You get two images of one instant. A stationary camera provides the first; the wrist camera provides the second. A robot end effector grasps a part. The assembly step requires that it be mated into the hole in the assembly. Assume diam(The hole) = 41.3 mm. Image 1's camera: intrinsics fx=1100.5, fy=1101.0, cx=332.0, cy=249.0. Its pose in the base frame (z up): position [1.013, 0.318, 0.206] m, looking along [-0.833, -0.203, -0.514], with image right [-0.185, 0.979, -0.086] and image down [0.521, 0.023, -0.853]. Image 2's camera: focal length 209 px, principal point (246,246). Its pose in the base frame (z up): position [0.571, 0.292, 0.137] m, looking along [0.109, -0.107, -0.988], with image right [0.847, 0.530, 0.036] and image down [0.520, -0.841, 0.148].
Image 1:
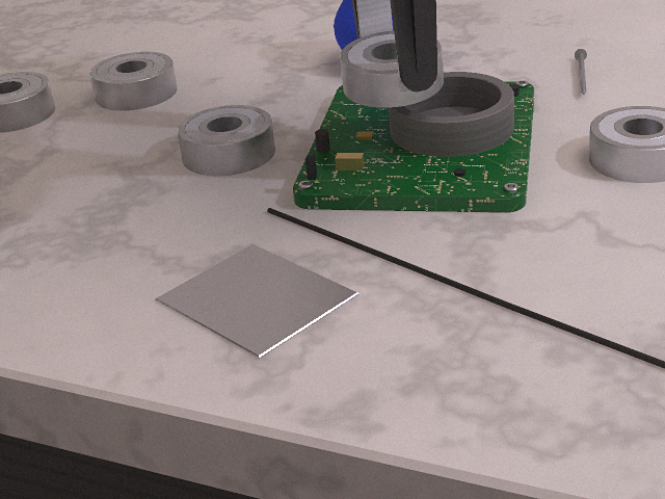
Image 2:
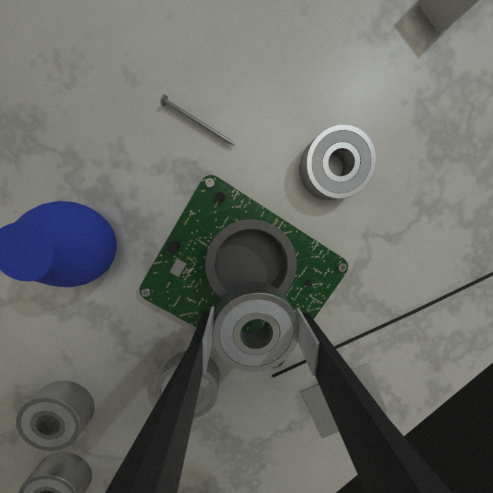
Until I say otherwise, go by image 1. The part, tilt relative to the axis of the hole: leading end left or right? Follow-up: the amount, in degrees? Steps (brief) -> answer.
Leading end at (393,84)
10 mm back along its center line: (391,61)
If it were straight, that would be at (391,60)
The difference has a component of 0.6 px left
At about 2.53 px/mm, that's 0.6 / 2.53 = 0.2 mm
Its back end leans asin(0.2 / 10) = 1° that way, so its leading end points right
=> 1° right
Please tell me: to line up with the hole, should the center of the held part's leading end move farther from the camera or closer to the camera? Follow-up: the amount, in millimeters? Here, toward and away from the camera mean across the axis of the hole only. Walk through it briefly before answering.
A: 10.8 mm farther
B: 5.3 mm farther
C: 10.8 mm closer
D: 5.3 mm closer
Image 1: leading end at (393,84), hole at (450,95)
Image 2: leading end at (253,317), hole at (251,265)
Let g be the gap along the axis, d the offset away from image 1's camera, and s the offset to the right in image 1
s ≈ -23.0 mm
In image 1 it looks 5.7 mm out along the axis: 0.92 g + 0.4 d + 0.01 s = 5.7
In image 2 it looks -5.5 mm across the axis (right is positive): -0.79 d + 0.61 s = -5.5
Solving: g = 11.1 mm, d = -10.8 mm
=> A
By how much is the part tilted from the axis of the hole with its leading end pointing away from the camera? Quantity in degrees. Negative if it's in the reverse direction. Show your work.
If it were straight, the part would be seen about 67° from end-on
It's seen about 64° from end-on
Its back end leans 67 - 64 = 3° closer to the camera, so its leading end points farther from the camera
=> 3
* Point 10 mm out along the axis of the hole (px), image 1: (449,72)
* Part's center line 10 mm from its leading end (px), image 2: (255,328)
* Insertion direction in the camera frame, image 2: [-0.04, -0.15, 0.99]
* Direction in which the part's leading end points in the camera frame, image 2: [-0.08, -0.19, 0.98]
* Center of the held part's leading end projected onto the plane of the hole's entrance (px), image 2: (251,308)
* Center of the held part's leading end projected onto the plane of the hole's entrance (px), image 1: (395,109)
